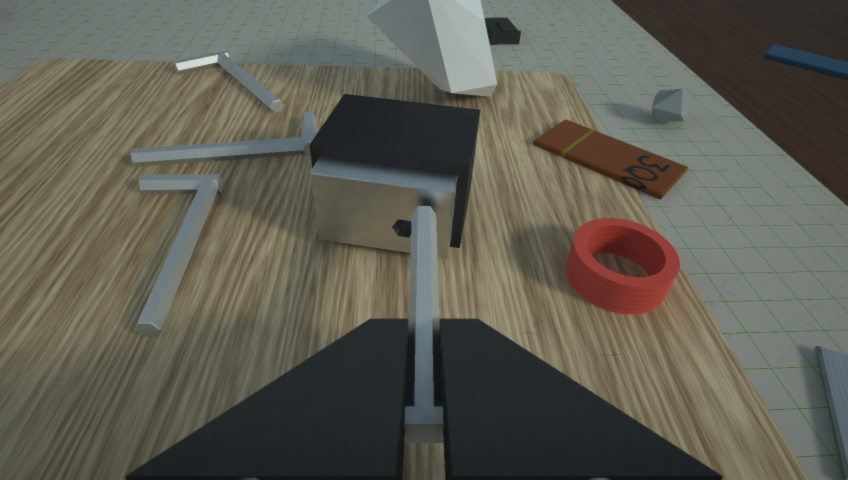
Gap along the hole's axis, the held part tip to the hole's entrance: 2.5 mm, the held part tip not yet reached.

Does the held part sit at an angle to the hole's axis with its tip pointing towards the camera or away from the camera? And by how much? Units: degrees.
6° away

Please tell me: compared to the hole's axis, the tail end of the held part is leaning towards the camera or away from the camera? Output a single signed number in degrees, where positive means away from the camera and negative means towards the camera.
-6

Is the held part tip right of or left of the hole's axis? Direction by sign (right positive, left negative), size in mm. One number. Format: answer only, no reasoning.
4.1

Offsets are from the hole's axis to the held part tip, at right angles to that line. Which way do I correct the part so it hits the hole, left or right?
left

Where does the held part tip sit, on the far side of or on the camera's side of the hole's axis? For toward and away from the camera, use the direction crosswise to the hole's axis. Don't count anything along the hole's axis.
Camera's side

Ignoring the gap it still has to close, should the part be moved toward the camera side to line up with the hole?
No

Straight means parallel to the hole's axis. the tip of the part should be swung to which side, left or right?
right

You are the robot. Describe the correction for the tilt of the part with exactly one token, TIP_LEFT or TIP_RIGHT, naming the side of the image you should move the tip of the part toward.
TIP_RIGHT

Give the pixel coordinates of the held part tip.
(423, 213)

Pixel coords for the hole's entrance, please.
(403, 228)

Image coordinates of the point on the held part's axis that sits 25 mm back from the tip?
(423, 275)

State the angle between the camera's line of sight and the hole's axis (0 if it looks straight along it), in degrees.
41

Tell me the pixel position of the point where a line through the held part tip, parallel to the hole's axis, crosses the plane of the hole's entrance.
(425, 208)

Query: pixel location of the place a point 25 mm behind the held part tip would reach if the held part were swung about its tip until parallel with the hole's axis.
(405, 279)
